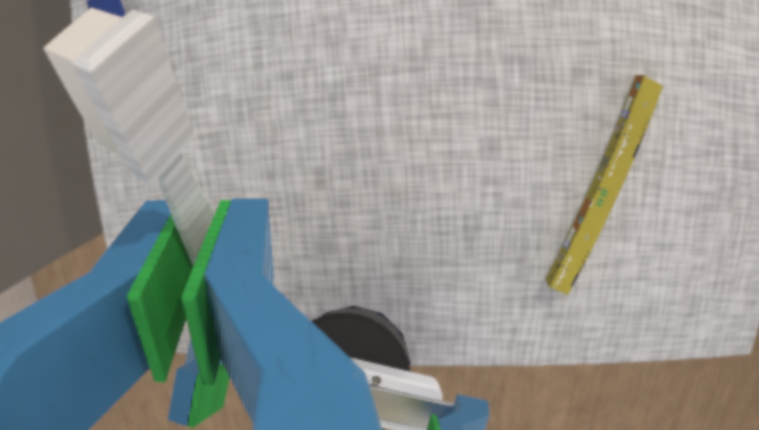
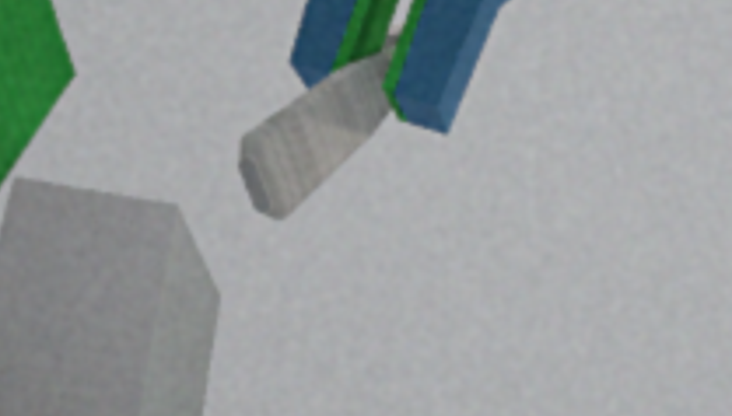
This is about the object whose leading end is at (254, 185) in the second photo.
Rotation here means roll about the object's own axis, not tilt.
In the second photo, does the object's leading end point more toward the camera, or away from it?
toward

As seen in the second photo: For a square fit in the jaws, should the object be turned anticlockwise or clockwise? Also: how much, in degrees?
clockwise, 32°
